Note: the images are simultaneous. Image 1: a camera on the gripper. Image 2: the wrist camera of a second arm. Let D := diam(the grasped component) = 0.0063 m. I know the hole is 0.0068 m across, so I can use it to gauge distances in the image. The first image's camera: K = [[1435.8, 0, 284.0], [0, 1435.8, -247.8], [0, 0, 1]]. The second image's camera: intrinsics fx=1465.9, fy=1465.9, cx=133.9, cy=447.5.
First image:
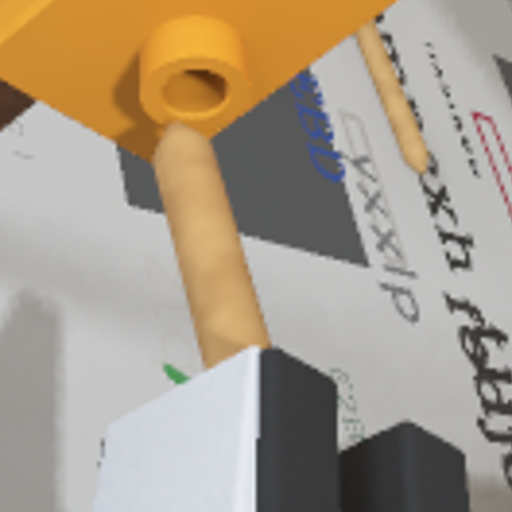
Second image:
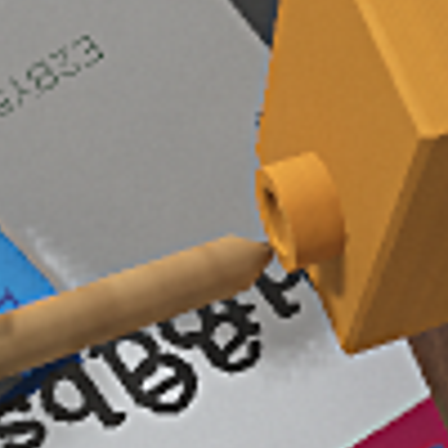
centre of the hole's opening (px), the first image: (195, 94)
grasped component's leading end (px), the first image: (175, 128)
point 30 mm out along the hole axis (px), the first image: (205, 361)
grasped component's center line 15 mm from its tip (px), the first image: (206, 242)
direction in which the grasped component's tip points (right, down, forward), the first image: [-0.26, -0.51, 0.82]
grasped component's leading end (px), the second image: (267, 252)
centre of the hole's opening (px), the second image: (274, 220)
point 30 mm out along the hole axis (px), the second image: (5, 309)
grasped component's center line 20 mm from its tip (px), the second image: (101, 311)
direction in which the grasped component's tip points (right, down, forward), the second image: [0.89, -0.34, 0.29]
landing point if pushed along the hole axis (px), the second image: (275, 250)
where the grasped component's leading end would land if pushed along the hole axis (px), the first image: (175, 122)

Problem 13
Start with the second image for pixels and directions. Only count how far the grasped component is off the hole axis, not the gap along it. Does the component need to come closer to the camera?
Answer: Yes.

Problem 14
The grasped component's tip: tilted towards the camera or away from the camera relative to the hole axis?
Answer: away

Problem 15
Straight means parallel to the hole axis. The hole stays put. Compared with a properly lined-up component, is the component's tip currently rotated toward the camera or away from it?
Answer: The tip is rotated 11° away from the camera.

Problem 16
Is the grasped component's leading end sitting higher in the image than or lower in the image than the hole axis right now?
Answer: lower

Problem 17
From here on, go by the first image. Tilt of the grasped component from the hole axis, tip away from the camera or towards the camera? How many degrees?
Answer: 4 deg away

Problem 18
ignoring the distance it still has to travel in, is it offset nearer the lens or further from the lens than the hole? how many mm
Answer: further from the lens, 4.1 mm

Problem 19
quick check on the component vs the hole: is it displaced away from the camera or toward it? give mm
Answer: away from the camera, 4.1 mm
